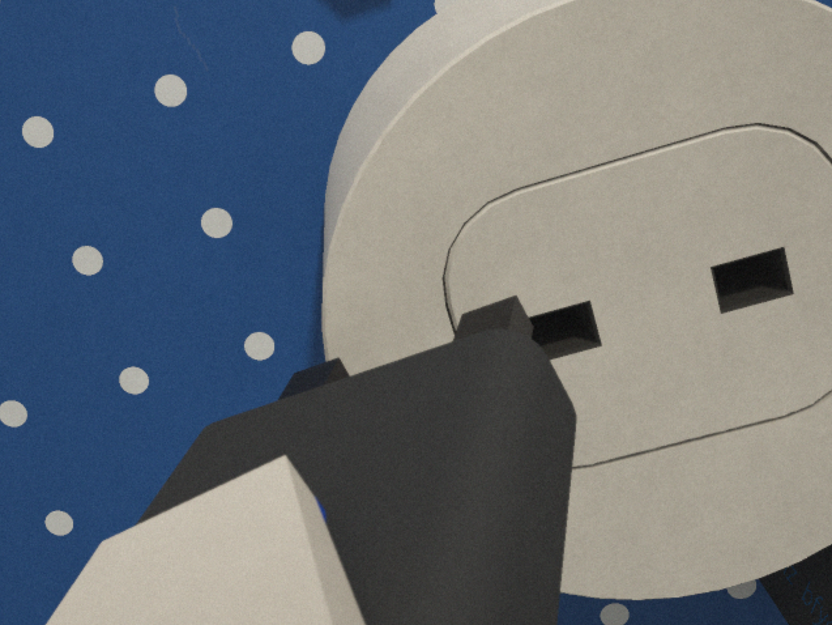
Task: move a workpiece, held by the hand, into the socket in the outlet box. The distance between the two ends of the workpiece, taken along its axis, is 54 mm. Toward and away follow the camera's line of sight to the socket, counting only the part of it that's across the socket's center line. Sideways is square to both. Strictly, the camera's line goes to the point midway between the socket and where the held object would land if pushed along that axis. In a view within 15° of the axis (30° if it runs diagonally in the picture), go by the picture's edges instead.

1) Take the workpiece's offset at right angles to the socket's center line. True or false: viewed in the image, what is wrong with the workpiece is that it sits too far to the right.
False

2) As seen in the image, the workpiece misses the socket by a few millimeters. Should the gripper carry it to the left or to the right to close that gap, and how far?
To the right, 26.7 mm

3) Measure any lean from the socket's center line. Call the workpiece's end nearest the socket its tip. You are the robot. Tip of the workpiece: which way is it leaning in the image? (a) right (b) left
a

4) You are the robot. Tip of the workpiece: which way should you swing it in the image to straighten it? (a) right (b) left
b

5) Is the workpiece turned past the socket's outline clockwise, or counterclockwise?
counterclockwise

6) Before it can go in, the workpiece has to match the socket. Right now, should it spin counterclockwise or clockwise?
clockwise

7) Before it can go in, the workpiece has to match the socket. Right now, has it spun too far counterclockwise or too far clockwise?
counterclockwise
